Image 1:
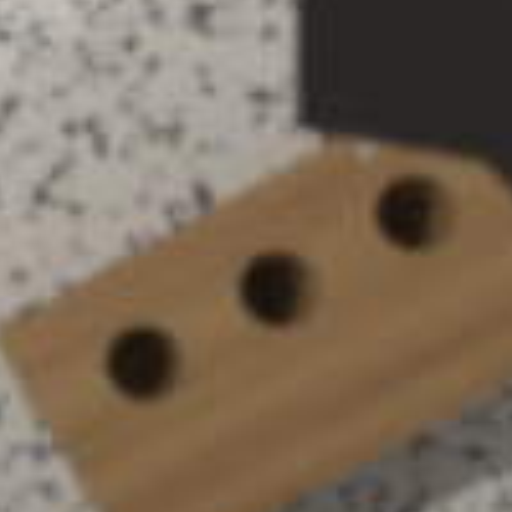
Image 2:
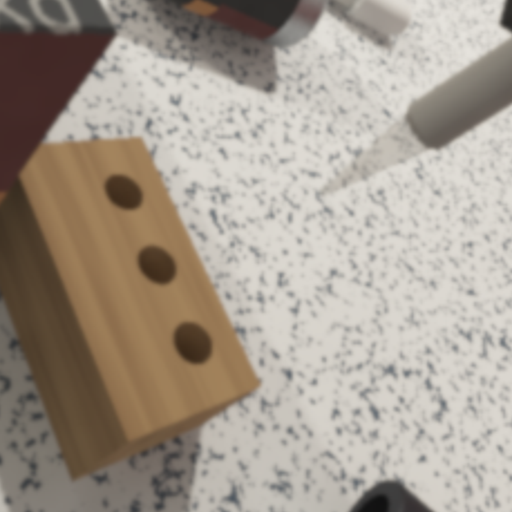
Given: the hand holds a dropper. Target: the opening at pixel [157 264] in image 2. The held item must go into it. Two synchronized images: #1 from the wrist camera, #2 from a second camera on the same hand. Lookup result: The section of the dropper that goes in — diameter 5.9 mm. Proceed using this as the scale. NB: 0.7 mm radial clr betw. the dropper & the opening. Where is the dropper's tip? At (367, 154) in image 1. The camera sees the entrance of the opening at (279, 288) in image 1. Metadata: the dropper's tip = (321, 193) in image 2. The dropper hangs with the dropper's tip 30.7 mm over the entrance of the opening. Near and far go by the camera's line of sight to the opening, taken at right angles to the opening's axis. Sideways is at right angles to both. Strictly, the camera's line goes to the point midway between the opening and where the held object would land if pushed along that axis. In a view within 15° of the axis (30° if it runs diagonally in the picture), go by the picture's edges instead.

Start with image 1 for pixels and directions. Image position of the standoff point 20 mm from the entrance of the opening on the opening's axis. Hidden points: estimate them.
(321, 286)
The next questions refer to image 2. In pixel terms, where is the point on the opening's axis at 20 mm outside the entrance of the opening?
(223, 201)
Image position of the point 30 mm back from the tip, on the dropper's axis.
(503, 76)
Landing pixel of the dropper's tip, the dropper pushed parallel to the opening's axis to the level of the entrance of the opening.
(209, 289)
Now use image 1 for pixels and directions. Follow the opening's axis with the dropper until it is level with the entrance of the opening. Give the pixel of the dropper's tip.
(294, 181)
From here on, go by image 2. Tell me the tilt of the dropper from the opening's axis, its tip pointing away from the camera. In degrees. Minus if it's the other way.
-15
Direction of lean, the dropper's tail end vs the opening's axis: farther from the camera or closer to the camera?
Farther
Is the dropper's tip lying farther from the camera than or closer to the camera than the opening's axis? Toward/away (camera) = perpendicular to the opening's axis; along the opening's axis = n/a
Farther
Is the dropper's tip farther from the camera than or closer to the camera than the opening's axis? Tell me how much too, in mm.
Farther, 5 mm
